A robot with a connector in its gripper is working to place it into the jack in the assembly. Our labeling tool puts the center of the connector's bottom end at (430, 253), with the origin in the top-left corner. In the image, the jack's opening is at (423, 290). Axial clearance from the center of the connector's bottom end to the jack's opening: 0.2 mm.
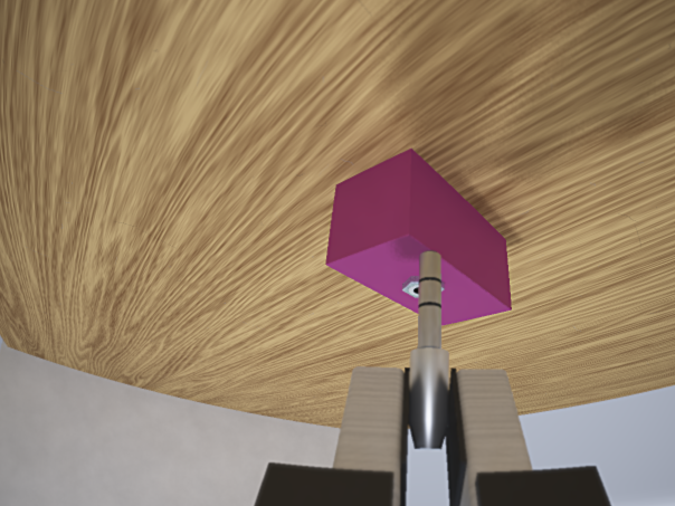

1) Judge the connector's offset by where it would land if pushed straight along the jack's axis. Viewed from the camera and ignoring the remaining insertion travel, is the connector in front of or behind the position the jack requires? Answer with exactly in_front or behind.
in_front
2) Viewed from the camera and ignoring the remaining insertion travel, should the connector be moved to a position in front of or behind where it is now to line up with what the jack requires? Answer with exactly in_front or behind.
behind
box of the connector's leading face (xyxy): [422, 250, 437, 257]
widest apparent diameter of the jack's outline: 20 px
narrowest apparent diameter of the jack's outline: 8 px
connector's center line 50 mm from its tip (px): (428, 427)
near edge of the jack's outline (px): (423, 286)
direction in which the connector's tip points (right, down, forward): [0.03, -0.89, 0.45]
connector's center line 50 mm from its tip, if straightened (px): (428, 427)
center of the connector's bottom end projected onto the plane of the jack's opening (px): (430, 253)
